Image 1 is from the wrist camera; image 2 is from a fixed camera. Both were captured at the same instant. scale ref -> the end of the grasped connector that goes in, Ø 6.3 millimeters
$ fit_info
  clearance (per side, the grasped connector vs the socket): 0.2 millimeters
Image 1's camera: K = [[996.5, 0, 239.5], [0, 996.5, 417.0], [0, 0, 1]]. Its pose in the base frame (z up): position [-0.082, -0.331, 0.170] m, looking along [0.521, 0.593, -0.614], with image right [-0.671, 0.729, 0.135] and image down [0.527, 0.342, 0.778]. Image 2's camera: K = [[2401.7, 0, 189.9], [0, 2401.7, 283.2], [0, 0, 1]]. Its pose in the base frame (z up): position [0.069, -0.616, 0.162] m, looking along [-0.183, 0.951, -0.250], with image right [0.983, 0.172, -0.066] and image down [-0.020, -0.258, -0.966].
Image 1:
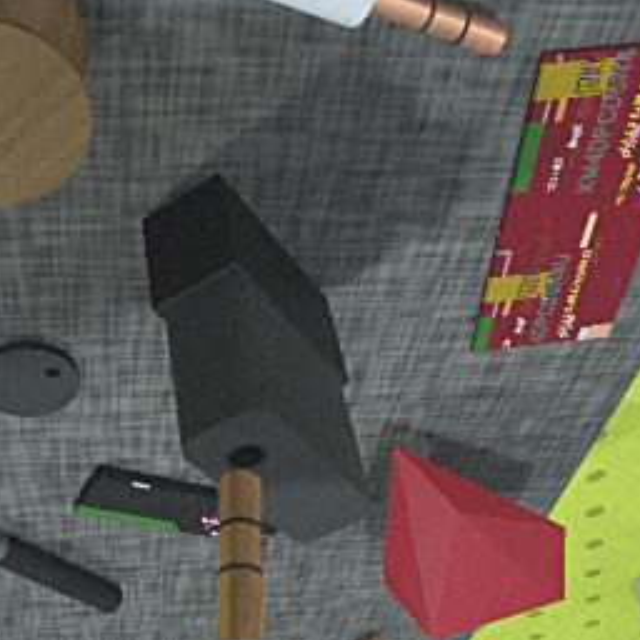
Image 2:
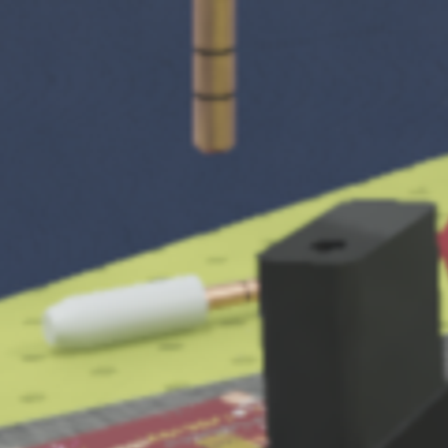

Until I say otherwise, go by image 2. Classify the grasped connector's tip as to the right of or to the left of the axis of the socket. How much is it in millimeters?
18.1 mm left
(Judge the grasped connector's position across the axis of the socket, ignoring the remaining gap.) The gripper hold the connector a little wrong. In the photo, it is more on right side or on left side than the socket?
Left side
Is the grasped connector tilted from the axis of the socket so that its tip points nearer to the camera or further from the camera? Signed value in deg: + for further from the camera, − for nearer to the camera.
7
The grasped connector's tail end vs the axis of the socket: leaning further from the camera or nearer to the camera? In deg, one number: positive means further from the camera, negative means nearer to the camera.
-7
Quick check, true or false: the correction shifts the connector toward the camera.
False
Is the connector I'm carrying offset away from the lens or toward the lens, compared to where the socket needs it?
It's offset toward the lens.
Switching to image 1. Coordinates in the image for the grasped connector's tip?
(239, 478)
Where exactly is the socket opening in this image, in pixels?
(246, 456)
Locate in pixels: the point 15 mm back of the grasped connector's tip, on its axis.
(239, 564)
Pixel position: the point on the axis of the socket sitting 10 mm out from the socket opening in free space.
(254, 502)
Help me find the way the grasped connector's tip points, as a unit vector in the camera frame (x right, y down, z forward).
[0.00, -0.77, 0.63]
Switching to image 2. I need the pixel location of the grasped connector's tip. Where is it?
(214, 148)
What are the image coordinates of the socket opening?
(328, 245)
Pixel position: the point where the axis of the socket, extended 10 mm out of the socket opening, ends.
(325, 188)
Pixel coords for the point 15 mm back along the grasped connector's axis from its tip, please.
(213, 59)
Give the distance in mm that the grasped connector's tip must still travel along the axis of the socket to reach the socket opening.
21.5 mm
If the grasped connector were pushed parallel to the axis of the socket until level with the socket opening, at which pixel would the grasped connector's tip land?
(222, 276)
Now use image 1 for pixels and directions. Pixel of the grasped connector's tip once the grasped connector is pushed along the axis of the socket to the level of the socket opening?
(222, 371)
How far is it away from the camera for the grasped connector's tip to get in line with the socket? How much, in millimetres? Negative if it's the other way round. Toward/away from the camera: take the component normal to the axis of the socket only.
24.9
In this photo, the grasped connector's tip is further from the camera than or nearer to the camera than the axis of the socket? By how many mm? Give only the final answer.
24.9 mm nearer
